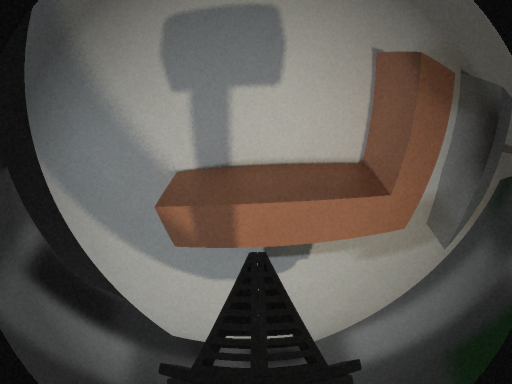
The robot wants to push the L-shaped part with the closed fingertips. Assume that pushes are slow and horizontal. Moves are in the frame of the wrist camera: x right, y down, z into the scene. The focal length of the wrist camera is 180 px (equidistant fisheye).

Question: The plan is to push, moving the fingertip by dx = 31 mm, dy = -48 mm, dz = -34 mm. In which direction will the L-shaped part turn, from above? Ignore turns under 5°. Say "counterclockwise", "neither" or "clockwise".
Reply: neither

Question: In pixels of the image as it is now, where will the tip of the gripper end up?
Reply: (330, 178)
